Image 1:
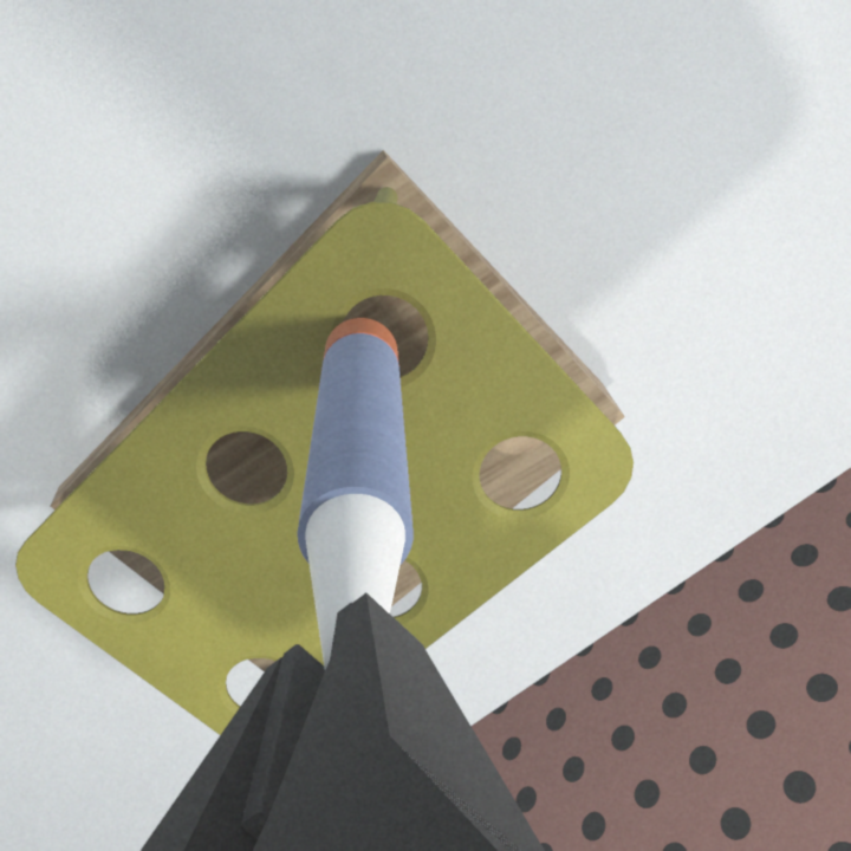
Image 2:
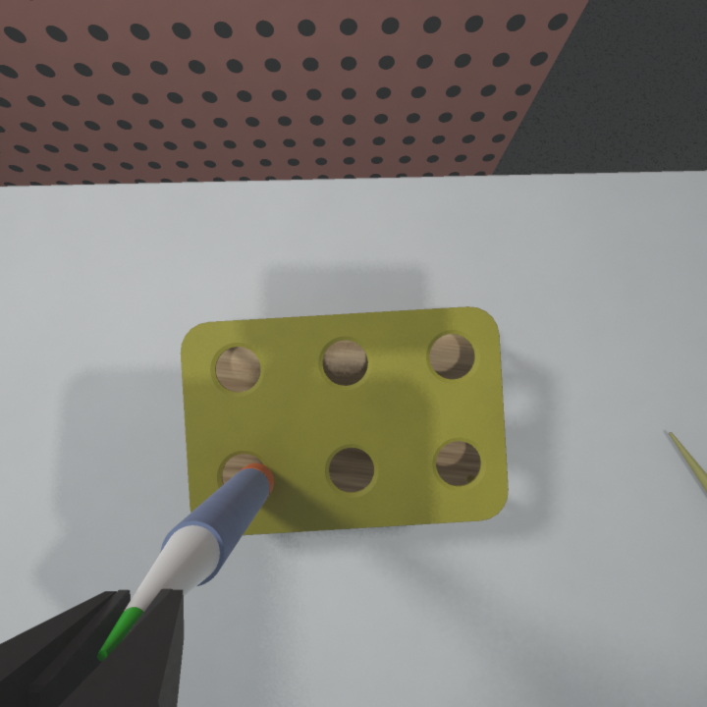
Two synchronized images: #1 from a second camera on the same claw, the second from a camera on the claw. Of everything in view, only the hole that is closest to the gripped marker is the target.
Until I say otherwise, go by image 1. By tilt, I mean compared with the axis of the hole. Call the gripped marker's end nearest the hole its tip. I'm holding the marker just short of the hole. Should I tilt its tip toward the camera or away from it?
Away from the camera.

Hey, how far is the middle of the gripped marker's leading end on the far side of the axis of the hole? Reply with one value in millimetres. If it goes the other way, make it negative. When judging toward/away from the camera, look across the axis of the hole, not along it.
3

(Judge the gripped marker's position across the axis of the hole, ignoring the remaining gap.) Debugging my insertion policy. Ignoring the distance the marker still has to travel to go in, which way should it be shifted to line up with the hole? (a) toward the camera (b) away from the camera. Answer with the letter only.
a

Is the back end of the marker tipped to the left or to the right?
right

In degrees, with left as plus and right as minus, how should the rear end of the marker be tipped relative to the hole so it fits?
+4°

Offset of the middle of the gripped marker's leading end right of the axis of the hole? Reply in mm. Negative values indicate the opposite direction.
-4

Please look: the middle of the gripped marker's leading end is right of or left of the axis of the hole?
left
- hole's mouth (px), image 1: (383, 340)
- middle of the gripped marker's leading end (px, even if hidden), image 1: (361, 351)
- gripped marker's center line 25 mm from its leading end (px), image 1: (359, 398)
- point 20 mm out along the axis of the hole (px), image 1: (379, 369)
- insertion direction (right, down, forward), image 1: [0.00, -0.39, 0.92]
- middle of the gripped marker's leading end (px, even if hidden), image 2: (255, 481)
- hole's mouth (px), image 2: (243, 477)
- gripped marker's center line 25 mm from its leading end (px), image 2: (240, 499)
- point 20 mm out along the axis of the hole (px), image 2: (230, 495)
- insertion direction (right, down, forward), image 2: [0.00, 0.00, 1.00]
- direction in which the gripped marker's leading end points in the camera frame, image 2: [-0.01, 0.08, 1.00]
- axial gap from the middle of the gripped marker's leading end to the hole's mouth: 1 mm
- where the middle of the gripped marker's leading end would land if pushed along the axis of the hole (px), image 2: (256, 480)
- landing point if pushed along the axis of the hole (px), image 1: (361, 350)
